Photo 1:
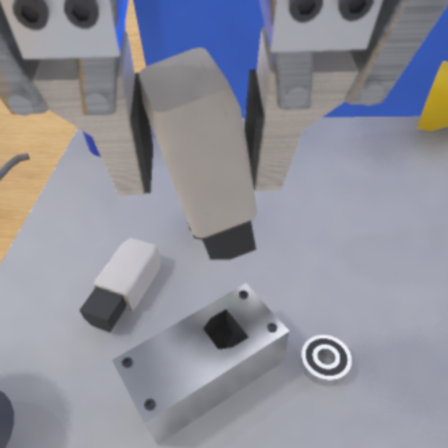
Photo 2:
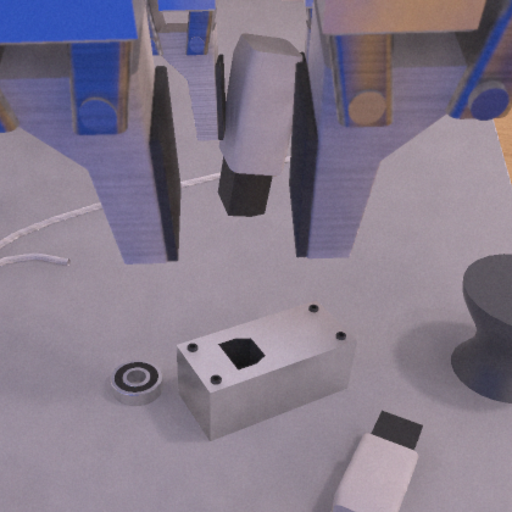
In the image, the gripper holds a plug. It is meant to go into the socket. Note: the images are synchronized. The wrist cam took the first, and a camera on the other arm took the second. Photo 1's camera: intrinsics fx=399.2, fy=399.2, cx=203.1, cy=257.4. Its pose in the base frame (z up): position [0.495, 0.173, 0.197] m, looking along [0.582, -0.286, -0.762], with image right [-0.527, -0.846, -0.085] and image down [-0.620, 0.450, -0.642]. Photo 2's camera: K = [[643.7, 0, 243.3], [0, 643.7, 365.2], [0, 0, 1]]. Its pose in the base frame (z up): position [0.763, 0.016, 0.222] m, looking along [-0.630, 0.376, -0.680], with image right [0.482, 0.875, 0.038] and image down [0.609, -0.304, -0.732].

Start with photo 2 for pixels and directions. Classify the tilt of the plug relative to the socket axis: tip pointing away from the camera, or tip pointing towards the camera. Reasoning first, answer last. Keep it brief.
If it were straight, the plug would be seen about 61° from end-on
It's seen about 65° from end-on
Its top leans 65 - 61 = 4° away from the camera, so its tip points towards the camera
Final answer: Towards
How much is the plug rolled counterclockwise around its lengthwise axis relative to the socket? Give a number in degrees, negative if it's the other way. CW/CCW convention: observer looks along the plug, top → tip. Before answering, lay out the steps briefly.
Across its tip, its midline runs from (222, 204) to (260, 206)
Matched to the socket, that would run from (224, 206) to (258, 203)
So it's rolled about 16° clockwise
Final answer: -16
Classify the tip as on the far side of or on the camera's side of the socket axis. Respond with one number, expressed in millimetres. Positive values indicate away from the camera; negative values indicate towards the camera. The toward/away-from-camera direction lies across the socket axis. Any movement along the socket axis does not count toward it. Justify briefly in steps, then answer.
Photo 2: tip at (241, 205), socket at (243, 351)
Photo 1: tip at (225, 237), socket at (224, 330)
Let g be the gap along the axis, d the offset away from photo 2's camera, and s the offset to the right in photo 2
s ≈ -3.3 mm
In photo 2 it looks 55.4 mm out along the axis: 0.75 g + 0.66 d + 0.01 s = 55.4
In photo 1 it looks 30.0 mm out along the axis: 0.5 g - 0.87 d + 0.02 s = 30.0
Solving: g = 69.3 mm, d = 5.3 mm
Final answer: 5.3
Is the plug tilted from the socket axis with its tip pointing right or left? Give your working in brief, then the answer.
Tip at (241, 205)
50 mm back along its center line: (267, 66)
If it were straight, that would be at (247, 66)
The difference has a component of 20.3 px right
At about 3.05 px/mm, that's 20.3 / 3.05 = 6.7 mm
Its top leans asin(6.7 / 50) = 8° that way, so its tip points left
Final answer: Left
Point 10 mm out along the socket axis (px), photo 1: (222, 319)
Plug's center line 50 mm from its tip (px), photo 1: (188, 104)
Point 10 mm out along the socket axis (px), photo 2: (244, 334)
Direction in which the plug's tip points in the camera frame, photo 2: [-0.17, 0.76, 0.63]
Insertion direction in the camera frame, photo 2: [-0.04, 0.73, 0.68]
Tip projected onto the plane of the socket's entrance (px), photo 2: (236, 343)
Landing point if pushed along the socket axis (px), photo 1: (231, 340)
